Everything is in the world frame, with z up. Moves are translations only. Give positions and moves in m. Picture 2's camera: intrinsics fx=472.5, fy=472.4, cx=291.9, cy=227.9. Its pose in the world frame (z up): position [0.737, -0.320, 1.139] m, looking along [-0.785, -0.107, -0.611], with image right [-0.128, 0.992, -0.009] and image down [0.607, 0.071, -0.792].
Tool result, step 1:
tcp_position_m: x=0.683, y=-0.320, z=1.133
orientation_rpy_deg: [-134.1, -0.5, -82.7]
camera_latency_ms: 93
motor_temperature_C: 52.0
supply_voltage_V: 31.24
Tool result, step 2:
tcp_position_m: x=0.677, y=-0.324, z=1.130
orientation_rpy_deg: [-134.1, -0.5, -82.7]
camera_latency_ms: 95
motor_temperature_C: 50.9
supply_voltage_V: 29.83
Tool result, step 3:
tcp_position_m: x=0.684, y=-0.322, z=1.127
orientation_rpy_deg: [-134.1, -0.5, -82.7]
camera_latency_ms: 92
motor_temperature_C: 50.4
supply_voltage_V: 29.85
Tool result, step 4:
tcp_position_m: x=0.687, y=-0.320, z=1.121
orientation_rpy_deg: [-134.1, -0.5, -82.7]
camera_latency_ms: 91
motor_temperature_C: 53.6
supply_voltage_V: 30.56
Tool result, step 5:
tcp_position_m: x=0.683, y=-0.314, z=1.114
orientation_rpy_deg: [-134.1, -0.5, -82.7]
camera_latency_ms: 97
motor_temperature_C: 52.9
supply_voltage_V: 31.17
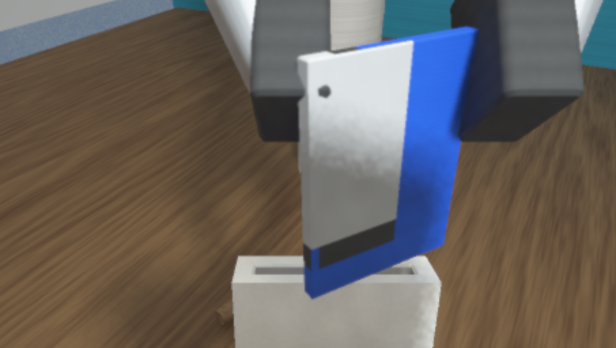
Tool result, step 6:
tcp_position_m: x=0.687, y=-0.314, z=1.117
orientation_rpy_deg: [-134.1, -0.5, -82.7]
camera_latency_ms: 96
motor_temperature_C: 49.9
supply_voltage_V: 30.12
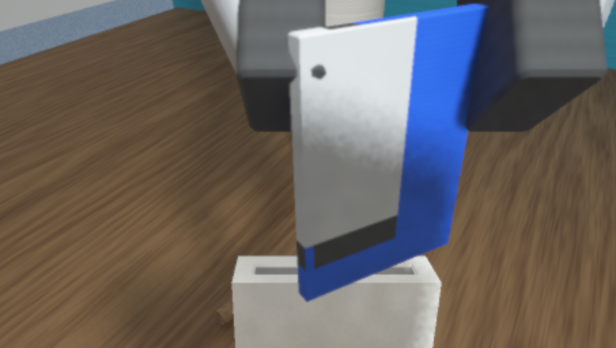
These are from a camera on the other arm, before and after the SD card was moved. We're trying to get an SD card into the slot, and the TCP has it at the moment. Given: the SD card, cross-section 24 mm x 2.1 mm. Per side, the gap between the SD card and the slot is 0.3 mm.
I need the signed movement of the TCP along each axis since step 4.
x=0.000, y=0.006, z=-0.004

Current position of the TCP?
x=0.687, y=-0.314, z=1.117
